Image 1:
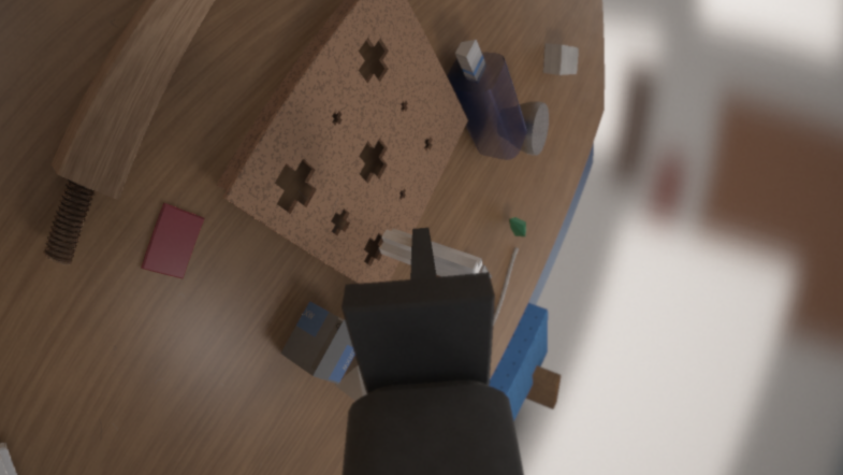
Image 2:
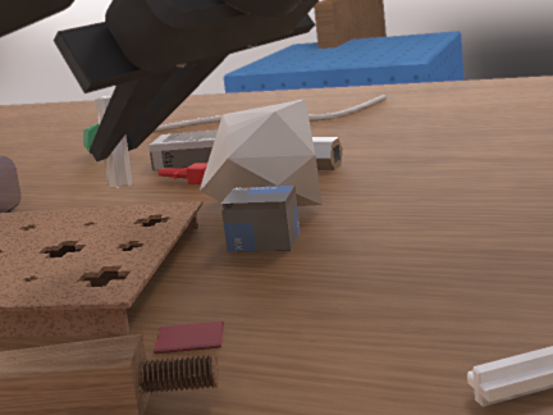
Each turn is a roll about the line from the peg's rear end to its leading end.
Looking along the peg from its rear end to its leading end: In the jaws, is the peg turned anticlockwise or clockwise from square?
Anticlockwise
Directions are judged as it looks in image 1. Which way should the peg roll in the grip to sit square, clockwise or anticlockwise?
Clockwise
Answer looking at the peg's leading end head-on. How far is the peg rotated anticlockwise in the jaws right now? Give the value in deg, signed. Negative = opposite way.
-20
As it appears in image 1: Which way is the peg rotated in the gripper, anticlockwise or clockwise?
Anticlockwise
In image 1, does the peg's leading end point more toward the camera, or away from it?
Away
